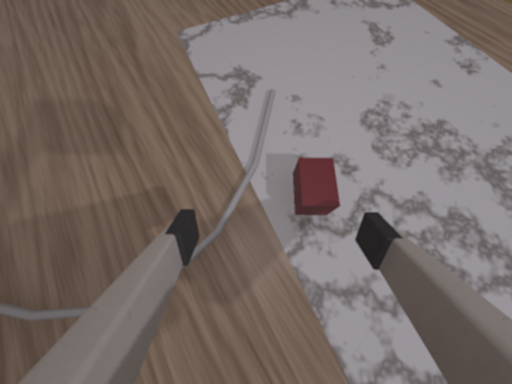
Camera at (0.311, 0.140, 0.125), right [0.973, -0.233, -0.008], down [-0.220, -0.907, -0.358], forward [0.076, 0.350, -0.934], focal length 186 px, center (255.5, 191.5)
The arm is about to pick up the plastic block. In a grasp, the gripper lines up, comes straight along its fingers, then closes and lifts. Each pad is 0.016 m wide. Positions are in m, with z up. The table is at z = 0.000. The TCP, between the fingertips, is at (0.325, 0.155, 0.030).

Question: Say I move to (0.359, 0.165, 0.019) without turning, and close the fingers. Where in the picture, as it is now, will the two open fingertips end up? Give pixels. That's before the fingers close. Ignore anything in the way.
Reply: (256, 198) and (393, 200)

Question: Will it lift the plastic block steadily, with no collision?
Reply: Yes.

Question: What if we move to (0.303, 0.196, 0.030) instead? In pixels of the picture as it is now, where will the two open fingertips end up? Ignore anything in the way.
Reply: (151, 164) and (292, 166)

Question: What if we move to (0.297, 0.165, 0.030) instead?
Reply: (141, 218) and (299, 221)
